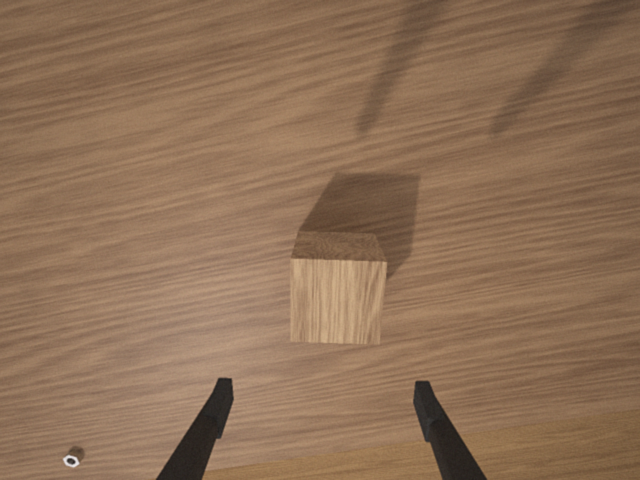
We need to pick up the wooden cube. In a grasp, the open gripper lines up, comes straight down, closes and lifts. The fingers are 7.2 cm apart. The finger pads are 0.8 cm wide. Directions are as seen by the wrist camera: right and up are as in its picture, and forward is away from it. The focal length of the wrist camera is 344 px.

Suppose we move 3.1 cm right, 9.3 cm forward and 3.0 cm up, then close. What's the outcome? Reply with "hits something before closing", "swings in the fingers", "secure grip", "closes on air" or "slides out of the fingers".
hits something before closing

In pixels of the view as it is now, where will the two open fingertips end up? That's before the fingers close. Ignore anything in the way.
[314, 283] and [422, 284]

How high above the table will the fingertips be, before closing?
2.8 cm

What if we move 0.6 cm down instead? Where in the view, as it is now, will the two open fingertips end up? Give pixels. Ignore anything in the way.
[233, 403] and [413, 406]

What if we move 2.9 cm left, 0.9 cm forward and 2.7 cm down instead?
[169, 443] and [338, 446]
